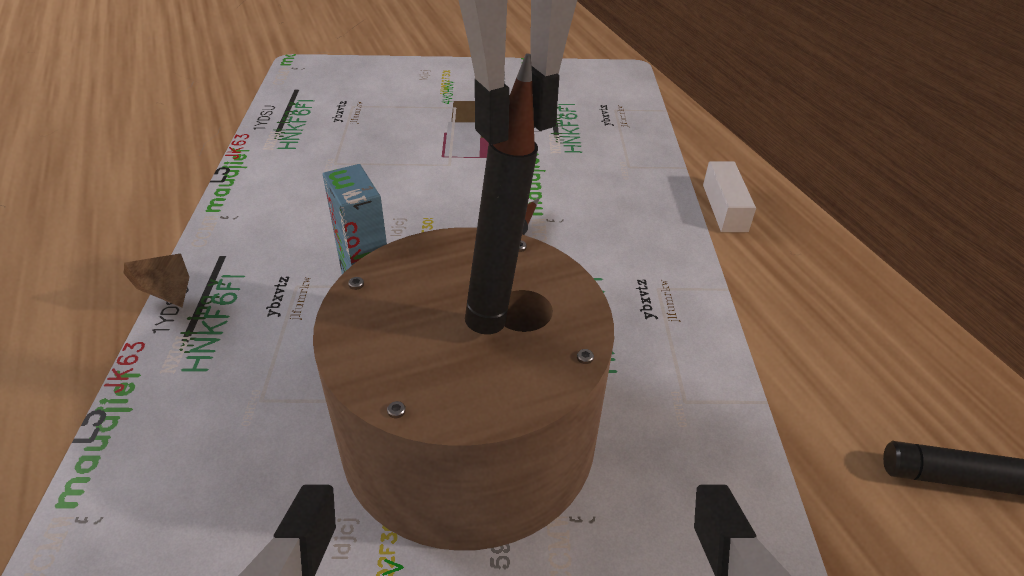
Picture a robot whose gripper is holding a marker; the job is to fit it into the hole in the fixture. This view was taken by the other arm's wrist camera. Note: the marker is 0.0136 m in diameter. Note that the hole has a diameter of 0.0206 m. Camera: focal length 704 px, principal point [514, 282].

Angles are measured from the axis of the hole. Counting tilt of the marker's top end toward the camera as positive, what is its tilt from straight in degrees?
-3°

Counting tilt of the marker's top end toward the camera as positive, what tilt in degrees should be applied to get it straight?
3°

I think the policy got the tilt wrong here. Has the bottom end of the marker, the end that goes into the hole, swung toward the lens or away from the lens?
toward

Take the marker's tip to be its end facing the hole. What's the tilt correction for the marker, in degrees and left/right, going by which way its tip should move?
7° right

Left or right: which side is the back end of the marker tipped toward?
Right

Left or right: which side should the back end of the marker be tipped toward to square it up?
Left

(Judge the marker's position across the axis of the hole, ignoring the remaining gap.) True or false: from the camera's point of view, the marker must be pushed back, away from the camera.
True

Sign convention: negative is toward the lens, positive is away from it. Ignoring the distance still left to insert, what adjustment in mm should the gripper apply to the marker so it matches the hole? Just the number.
10

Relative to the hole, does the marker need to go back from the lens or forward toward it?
Back from the lens, 10 mm.

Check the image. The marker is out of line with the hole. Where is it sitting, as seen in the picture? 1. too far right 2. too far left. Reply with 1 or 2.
2

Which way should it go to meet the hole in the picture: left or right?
Right
